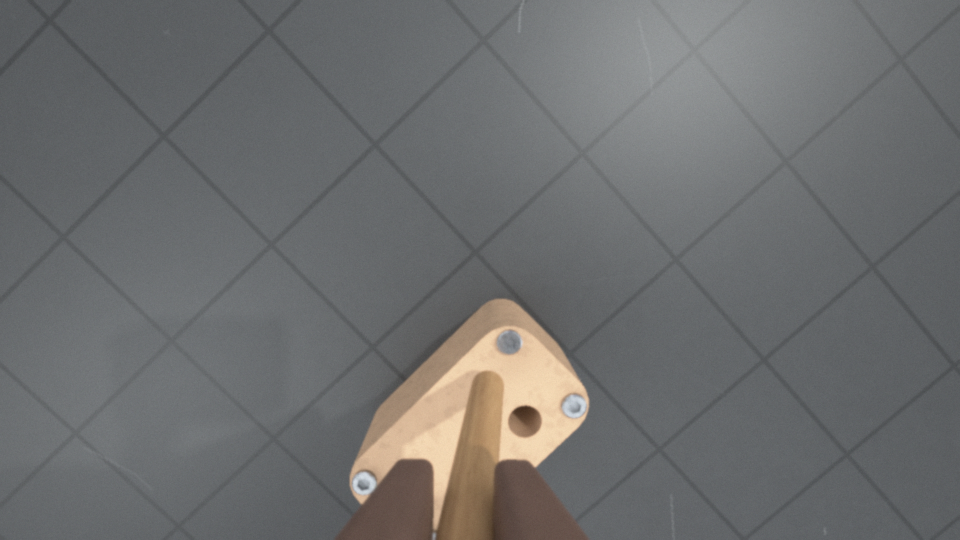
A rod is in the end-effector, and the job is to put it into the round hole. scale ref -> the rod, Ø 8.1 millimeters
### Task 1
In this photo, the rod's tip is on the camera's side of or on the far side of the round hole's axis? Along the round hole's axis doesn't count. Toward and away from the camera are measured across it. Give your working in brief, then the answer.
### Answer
Leading end at (488, 384), round hole at (525, 421)
Gap along the axis ≈ 6.7 mm
Pushed straight in, it lands at (487, 376)
Its miss has a component of 51.5 px towards the camera
Scale that way ≈ 3.61 px/mm
Offset = 51.5 / 3.61 = 14.3 mm
=> camera's side

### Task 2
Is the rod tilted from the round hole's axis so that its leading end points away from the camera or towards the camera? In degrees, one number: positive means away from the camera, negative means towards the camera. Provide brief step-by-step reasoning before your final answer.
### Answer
If it were straight, the rod would be seen about 20° from end-on
It's seen about 20° from end-on
Its rear end leans 20 - 20 = 0°
=> 0

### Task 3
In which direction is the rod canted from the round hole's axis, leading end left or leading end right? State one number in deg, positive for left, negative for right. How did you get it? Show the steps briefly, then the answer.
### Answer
Leading end at (488, 384)
50 mm back along its center line: (472, 489)
If it were straight, that would be at (498, 490)
The difference has a component of 26.1 px left
At about 6.17 px/mm, that's 26.1 / 6.17 = 4.2 mm
Its rear end leans asin(4.2 / 50) = 5° that way, so its leading end points right
=> -5

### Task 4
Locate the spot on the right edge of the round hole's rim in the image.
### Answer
(541, 418)

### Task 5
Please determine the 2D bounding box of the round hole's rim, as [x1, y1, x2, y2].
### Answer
[508, 405, 541, 437]

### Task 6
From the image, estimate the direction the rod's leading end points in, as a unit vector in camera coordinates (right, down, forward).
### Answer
[0.07, -0.13, 0.99]

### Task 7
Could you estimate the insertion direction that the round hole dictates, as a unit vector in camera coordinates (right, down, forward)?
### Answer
[-0.02, -0.14, 0.99]

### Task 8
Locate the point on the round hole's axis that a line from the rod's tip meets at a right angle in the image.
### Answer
(527, 432)
